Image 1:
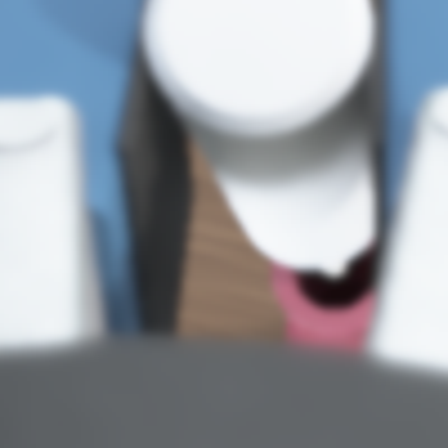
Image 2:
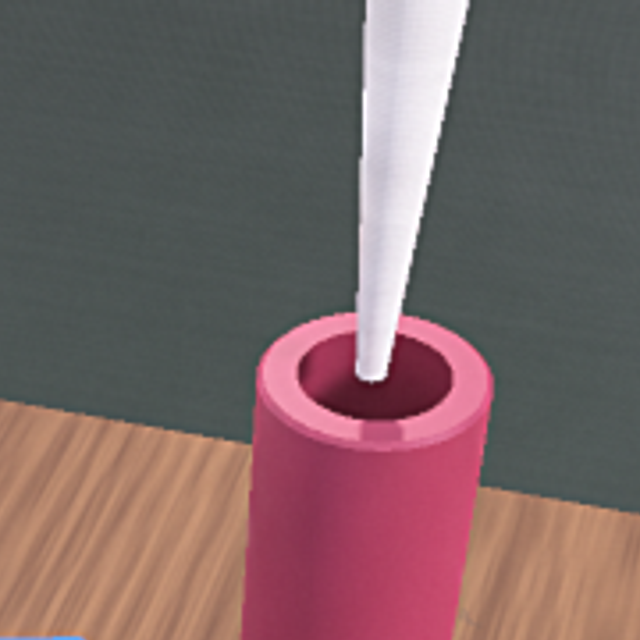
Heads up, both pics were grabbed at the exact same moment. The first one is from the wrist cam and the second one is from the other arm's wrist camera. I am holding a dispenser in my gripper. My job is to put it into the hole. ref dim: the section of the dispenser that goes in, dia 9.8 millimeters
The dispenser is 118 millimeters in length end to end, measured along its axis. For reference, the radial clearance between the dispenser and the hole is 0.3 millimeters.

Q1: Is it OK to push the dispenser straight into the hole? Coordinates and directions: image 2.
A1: Yes. It's lined up and straight, so guide it straight in.
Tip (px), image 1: (335, 266)
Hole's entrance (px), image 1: (335, 268)
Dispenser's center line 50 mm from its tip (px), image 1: (313, 199)
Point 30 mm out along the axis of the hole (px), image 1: (323, 230)
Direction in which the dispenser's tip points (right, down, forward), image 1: [0.03, 0.19, 0.98]
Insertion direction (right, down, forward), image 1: [0.03, 0.20, 0.98]
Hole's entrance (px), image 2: (374, 374)
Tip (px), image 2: (370, 372)
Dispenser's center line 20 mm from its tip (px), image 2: (405, 90)
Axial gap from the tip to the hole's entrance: 0 mm
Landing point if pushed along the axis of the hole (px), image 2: (370, 374)
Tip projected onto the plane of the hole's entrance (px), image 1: (335, 266)

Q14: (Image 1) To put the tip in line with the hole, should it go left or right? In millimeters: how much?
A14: 0 mm
